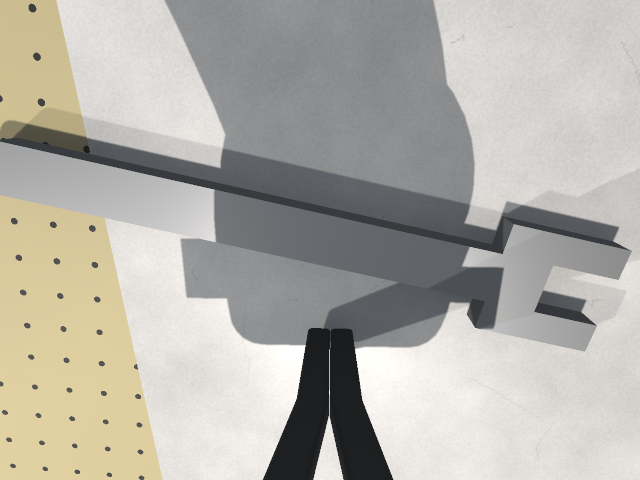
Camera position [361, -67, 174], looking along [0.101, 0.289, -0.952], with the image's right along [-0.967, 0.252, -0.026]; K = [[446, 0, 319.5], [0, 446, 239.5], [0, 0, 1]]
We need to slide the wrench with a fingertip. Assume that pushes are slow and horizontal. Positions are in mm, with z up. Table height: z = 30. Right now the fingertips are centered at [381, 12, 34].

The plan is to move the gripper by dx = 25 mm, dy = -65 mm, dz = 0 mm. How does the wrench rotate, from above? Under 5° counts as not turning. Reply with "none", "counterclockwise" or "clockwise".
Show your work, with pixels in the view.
The push goes from [330, 340] to [201, 181].
In the view, it goes mostly up.
The center of mass is at [333, 238].
The push's line passes left of the center of mass.
Pushing up, left of the center of mass, turns it clockwise.
Answer: clockwise
